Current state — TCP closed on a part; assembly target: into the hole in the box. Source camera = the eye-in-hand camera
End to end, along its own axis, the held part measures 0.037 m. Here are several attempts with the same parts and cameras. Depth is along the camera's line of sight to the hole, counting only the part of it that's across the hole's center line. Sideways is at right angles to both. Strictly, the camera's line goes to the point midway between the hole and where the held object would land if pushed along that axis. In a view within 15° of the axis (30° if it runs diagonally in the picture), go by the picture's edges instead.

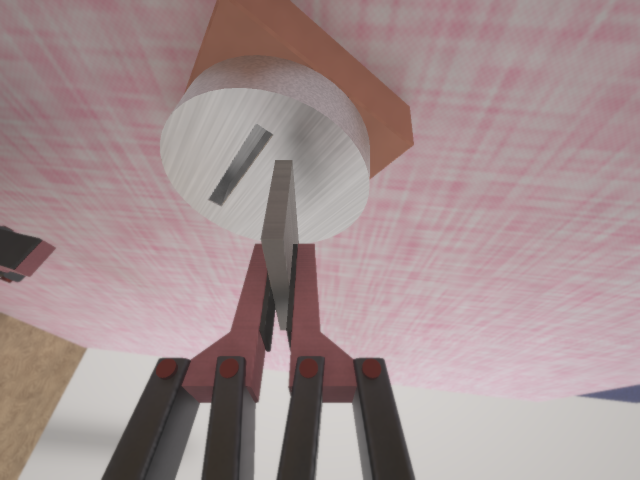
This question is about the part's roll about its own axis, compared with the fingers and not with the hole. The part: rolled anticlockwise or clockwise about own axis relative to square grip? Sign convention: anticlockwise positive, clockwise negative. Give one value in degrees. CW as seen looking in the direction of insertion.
0
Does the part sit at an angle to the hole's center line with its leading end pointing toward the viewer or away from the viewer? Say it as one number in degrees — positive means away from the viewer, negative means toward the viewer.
10
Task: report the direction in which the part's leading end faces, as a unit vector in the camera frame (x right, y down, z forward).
[0.00, -0.73, 0.68]

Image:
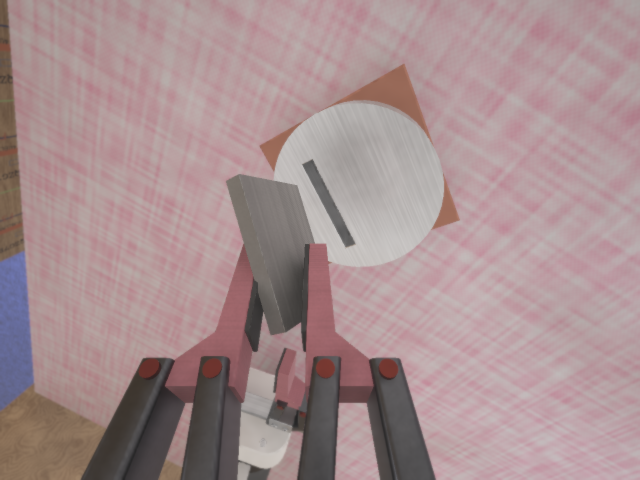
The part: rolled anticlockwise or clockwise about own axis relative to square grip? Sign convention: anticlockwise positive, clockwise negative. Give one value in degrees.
19
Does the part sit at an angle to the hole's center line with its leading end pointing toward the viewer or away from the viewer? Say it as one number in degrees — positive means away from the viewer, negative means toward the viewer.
15
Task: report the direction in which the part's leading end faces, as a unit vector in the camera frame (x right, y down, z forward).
[0.42, -0.07, 0.90]

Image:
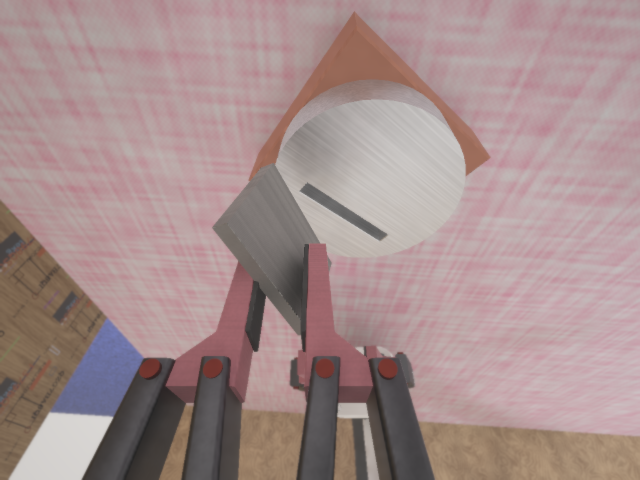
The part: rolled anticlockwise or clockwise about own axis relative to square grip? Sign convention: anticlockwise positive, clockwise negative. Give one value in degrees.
26
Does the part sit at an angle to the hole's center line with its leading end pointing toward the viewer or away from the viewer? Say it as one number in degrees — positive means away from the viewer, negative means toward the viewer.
5
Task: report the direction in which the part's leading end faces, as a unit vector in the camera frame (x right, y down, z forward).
[0.22, -0.63, 0.75]

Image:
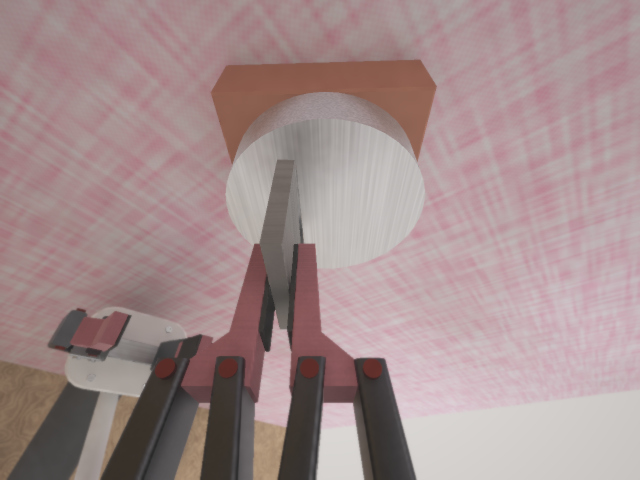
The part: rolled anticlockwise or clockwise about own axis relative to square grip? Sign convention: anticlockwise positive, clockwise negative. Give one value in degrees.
0
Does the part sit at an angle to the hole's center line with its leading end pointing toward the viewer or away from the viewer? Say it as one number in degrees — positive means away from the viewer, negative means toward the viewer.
0
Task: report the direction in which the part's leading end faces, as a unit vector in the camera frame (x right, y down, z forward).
[0.03, -0.75, 0.66]

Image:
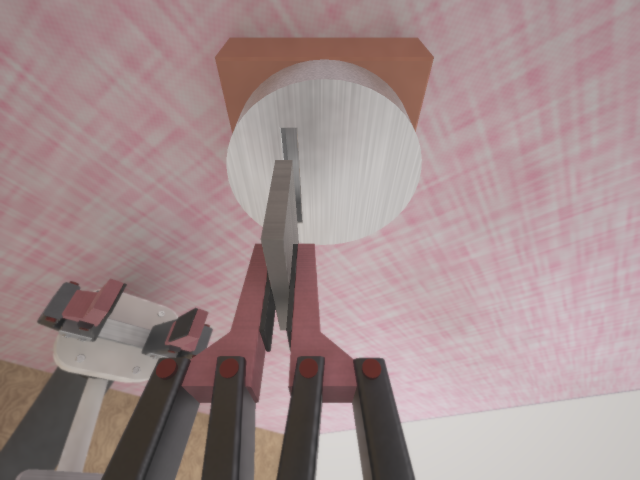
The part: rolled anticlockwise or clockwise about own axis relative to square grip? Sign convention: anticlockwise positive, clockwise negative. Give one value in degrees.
0
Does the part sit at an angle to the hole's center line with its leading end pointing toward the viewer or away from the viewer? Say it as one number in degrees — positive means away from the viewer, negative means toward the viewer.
0
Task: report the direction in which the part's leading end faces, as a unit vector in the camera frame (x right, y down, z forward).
[0.00, -0.73, 0.68]

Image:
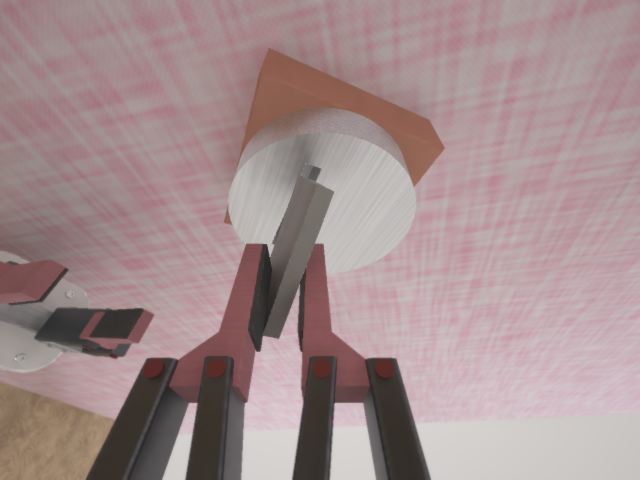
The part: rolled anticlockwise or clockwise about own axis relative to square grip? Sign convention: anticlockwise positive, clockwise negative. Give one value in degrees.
-21
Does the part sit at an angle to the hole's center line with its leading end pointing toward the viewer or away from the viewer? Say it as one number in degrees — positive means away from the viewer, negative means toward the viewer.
32
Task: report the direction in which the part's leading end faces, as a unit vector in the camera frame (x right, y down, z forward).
[-0.20, -0.28, 0.94]
